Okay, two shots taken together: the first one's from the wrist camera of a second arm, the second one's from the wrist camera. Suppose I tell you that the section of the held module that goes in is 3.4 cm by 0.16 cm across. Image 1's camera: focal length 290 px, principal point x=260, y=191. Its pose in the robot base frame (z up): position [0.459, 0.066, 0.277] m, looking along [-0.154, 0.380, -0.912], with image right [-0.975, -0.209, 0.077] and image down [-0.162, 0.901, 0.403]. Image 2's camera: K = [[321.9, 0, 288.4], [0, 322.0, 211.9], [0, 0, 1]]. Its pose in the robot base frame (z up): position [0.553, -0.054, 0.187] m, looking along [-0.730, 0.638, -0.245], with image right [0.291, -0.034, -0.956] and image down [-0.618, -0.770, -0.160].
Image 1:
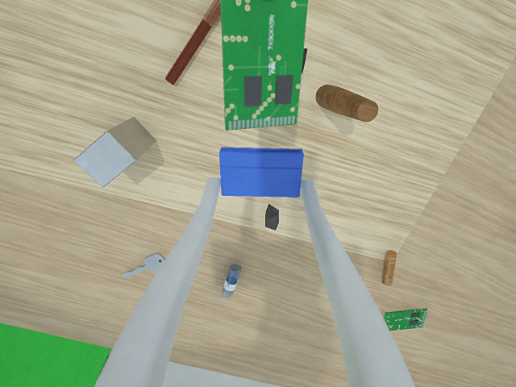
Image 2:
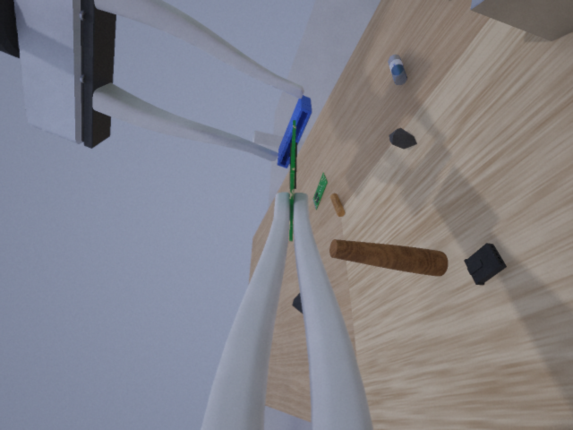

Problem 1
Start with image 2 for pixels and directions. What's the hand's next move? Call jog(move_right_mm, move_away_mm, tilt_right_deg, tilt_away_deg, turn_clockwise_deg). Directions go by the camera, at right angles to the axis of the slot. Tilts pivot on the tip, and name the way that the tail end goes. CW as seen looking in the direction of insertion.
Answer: jog(-0.2, -0.1, 1, 0, 21)
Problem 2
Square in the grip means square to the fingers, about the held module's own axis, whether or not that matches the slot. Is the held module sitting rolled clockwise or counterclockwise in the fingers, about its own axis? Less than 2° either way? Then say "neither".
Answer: neither
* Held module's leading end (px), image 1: x=262, y=126
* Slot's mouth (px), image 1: x=261, y=150
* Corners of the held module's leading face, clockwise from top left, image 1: x=224, y=129, x=295, y=123, x=296, y=124, x=225, y=130
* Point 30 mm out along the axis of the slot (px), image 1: x=263, y=83
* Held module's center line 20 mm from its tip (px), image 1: x=263, y=80
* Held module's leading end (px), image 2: x=293, y=148
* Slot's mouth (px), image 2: x=293, y=140
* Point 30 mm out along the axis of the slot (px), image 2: x=293, y=164
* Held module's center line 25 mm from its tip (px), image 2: x=293, y=171
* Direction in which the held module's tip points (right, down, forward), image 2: [0.03, -0.61, 0.79]
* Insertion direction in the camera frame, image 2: [0.02, -0.61, 0.79]
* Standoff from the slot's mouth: 11.3 mm
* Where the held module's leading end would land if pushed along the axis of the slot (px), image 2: x=294, y=140
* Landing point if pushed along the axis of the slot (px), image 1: x=261, y=150
